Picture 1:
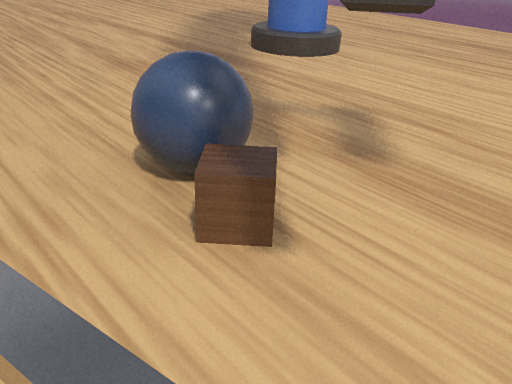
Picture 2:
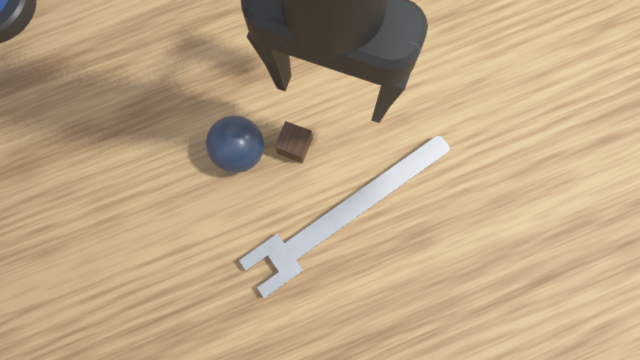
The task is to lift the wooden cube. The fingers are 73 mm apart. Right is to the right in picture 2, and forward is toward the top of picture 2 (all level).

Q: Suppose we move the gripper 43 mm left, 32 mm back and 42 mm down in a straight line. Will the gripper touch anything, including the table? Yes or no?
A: Yes
